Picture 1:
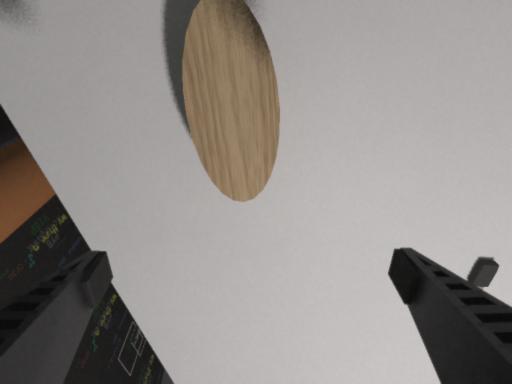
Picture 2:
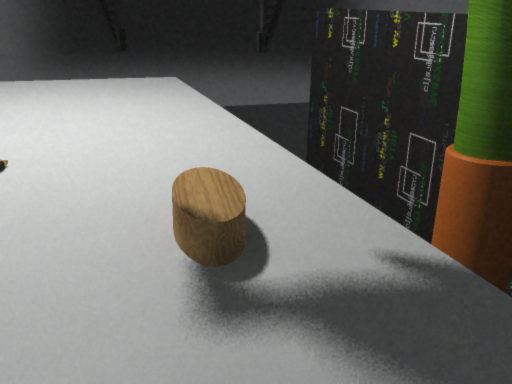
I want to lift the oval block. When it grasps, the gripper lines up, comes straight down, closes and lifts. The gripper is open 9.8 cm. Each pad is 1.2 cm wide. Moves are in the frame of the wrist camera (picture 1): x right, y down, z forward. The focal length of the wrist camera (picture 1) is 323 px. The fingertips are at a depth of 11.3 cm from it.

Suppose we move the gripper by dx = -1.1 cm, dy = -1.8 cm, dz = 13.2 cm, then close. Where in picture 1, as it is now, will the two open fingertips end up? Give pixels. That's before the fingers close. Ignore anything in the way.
(175, 200) and (304, 200)

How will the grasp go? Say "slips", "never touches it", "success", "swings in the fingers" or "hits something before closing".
never touches it

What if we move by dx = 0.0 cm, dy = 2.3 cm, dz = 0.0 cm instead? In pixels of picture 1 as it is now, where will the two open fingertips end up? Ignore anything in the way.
(110, 329) and (390, 326)

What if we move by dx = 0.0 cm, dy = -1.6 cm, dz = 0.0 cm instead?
(110, 217) and (390, 215)

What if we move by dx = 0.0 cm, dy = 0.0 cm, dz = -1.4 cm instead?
(90, 273) and (408, 270)
